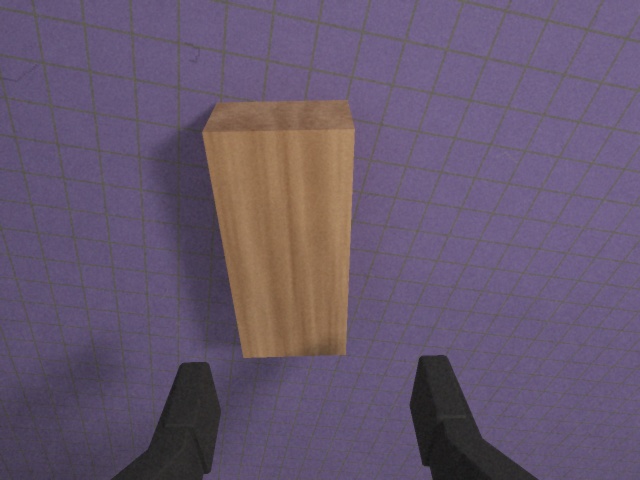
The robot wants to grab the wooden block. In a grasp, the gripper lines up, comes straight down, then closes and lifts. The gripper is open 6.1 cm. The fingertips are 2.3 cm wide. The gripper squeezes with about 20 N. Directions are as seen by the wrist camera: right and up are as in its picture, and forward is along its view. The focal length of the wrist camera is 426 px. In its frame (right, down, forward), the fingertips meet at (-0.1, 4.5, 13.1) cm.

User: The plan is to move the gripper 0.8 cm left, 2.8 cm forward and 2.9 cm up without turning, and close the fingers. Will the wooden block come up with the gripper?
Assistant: Yes.

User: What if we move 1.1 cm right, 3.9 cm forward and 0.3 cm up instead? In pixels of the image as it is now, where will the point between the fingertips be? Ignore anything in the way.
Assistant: (343, 344)

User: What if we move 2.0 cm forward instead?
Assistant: (315, 365)

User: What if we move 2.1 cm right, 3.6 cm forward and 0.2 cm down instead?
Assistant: (369, 358)

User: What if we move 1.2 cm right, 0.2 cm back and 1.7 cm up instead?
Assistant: (353, 329)
